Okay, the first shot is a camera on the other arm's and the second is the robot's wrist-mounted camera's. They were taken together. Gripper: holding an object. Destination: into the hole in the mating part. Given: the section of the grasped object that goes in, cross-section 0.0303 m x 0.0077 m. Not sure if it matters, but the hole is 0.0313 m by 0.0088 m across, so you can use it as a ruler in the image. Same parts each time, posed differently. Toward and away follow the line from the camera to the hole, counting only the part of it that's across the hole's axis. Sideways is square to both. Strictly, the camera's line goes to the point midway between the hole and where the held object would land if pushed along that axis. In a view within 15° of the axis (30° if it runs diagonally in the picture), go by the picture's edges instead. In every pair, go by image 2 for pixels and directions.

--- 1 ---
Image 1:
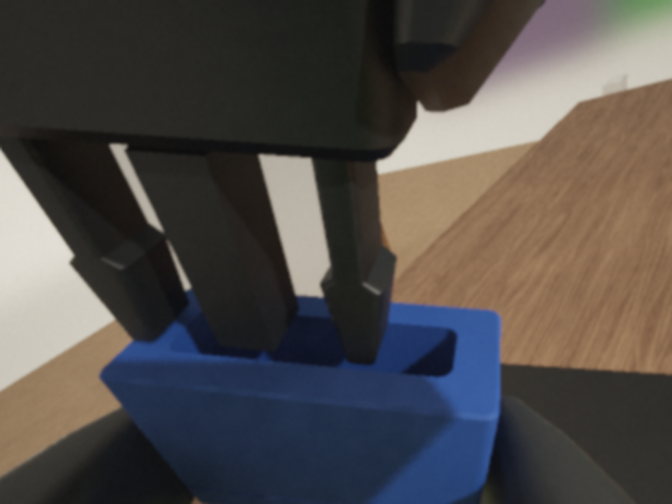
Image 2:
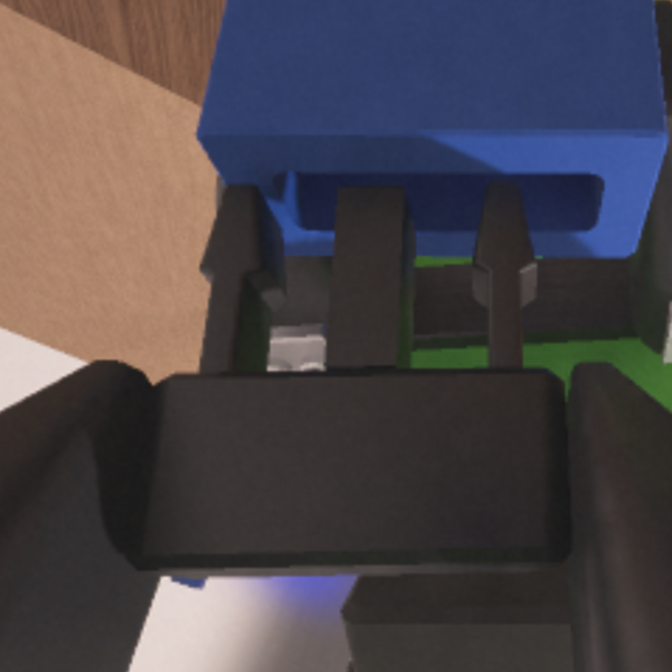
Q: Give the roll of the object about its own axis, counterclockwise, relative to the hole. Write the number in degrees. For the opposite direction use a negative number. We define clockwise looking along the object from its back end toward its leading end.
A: 0

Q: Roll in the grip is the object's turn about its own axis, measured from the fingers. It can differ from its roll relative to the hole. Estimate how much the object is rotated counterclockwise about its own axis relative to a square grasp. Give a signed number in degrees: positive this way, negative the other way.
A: 0

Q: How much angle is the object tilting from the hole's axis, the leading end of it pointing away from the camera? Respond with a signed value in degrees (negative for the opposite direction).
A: -2

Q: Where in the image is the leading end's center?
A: (379, 208)

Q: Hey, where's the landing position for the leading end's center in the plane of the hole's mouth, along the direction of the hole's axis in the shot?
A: (380, 203)

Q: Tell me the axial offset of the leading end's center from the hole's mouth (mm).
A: 0.6 mm

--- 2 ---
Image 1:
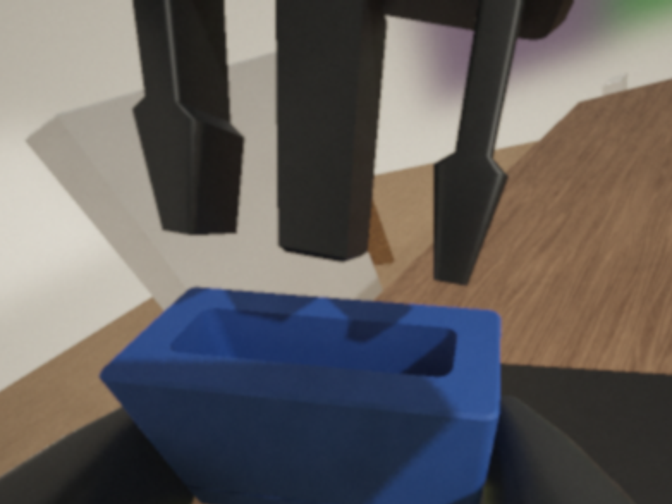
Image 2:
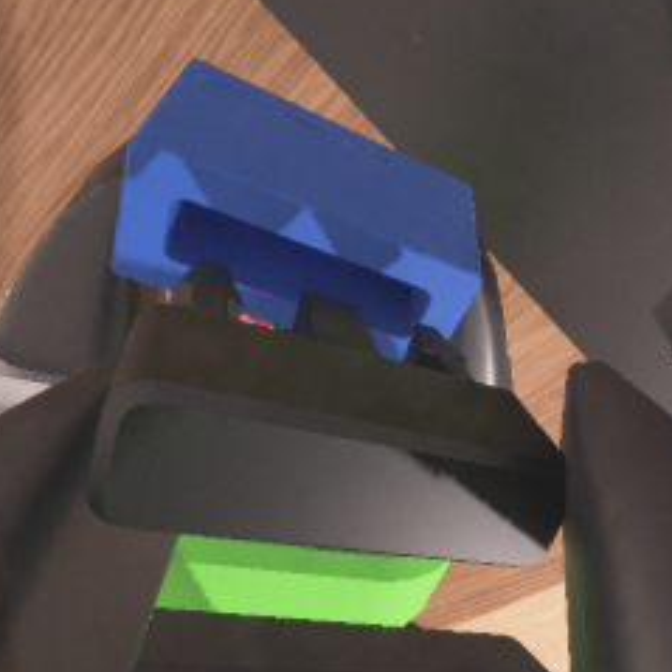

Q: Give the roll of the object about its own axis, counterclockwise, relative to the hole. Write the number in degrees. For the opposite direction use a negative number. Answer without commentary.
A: 0

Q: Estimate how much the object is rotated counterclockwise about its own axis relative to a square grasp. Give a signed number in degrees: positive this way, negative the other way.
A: -25

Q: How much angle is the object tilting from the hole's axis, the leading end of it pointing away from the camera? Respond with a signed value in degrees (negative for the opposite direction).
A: +20

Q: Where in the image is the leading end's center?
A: (320, 327)

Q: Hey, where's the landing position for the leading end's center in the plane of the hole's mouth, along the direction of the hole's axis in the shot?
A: (328, 279)

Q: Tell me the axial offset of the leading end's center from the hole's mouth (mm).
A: 9.6 mm

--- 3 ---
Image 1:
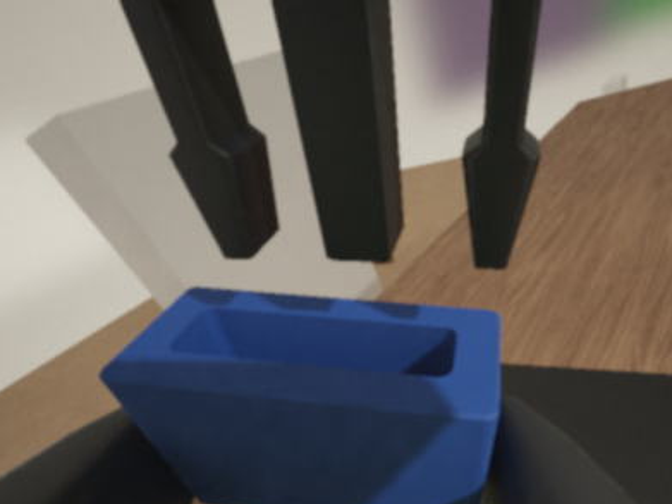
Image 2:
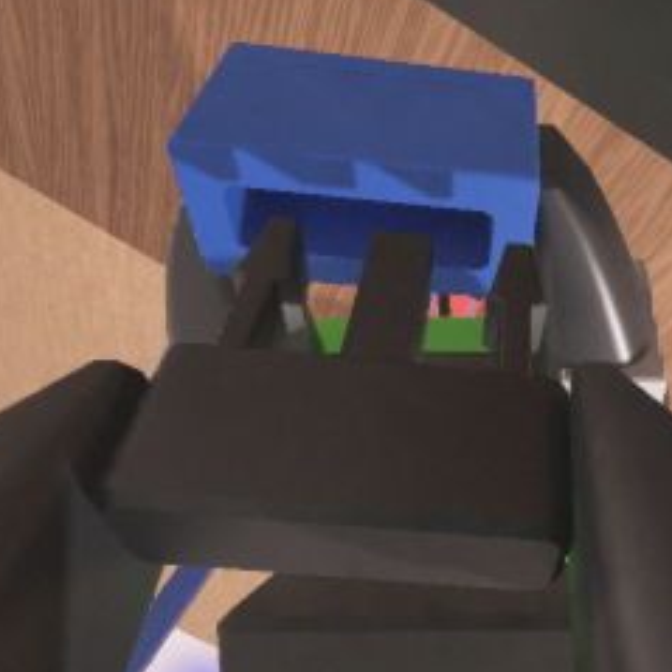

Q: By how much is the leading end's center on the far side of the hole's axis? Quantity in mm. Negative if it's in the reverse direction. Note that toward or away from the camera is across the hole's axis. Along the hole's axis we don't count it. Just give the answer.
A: -4.8

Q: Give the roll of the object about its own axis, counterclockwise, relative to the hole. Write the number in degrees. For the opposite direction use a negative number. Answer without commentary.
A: 0

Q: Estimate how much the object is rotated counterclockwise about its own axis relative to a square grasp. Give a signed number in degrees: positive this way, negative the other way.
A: -6

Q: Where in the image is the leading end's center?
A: (404, 260)

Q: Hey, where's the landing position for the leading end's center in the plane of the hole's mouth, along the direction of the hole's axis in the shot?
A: (413, 209)

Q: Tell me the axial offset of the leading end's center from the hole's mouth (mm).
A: 9.3 mm

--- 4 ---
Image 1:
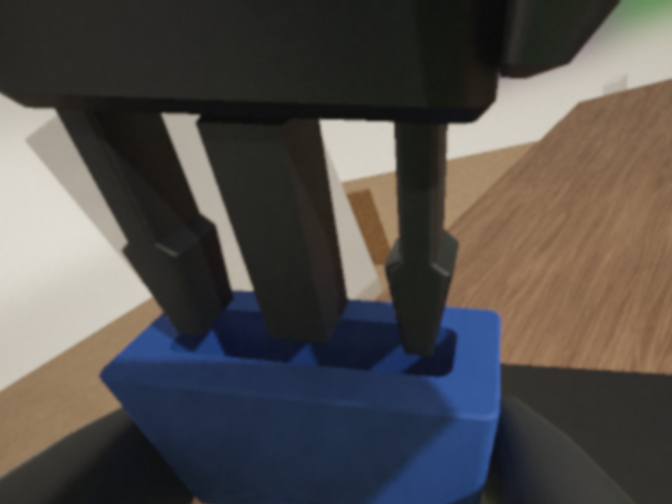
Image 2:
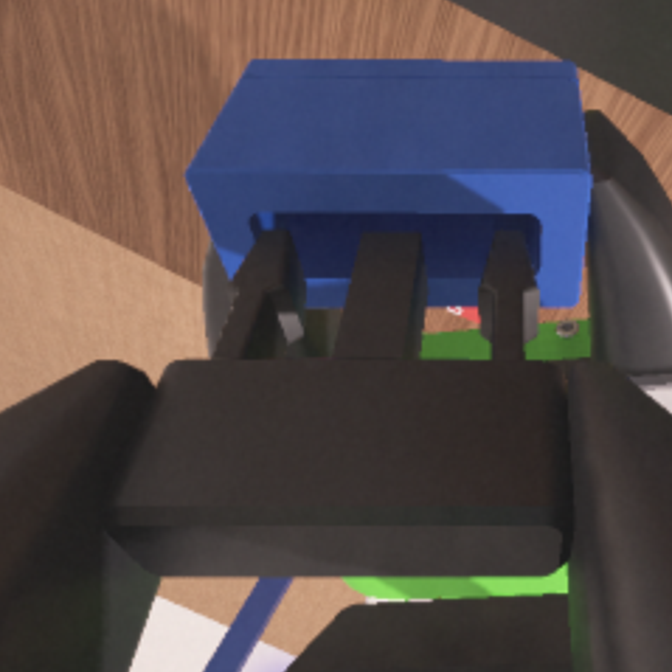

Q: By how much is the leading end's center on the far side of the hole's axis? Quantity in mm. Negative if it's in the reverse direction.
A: 0.0

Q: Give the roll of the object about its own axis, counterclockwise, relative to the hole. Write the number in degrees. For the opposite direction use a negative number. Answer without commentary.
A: 0

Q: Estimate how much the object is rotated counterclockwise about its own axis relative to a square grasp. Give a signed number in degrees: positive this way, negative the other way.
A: 0

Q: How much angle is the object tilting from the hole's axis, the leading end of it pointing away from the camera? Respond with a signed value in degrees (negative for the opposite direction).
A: 0

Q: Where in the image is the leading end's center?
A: (397, 259)

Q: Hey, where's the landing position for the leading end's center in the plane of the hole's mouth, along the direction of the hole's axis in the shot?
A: (399, 247)

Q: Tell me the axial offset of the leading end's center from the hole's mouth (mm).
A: 2.1 mm

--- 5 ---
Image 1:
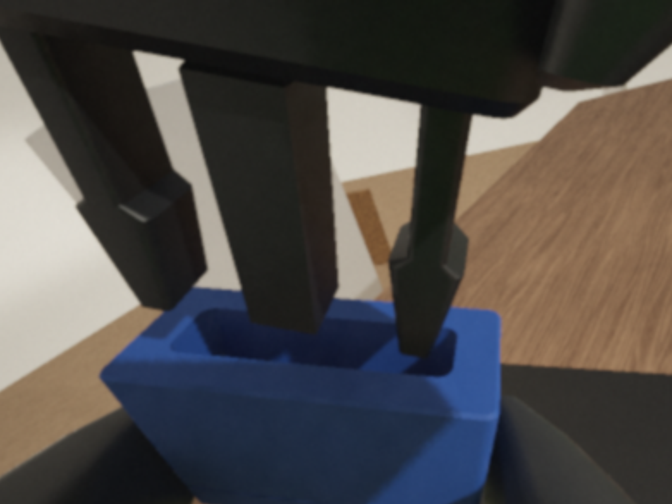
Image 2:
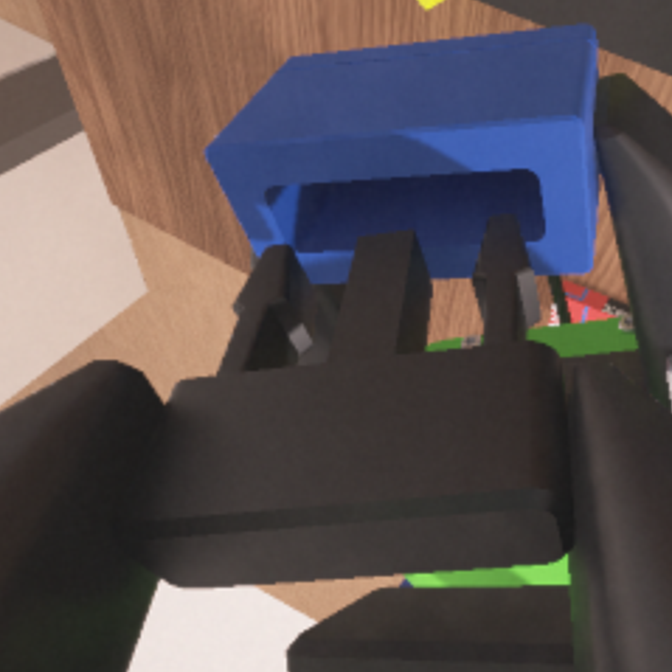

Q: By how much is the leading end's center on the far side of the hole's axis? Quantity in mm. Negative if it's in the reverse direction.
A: +1.8

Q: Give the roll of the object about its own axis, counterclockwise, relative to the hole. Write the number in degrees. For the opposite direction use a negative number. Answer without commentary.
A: 0

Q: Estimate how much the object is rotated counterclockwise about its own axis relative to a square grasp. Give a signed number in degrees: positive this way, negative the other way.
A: +9

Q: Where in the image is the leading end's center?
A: (397, 259)

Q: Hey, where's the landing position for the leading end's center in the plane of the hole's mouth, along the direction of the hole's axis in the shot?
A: (409, 231)

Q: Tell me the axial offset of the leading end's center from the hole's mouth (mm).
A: 5.4 mm
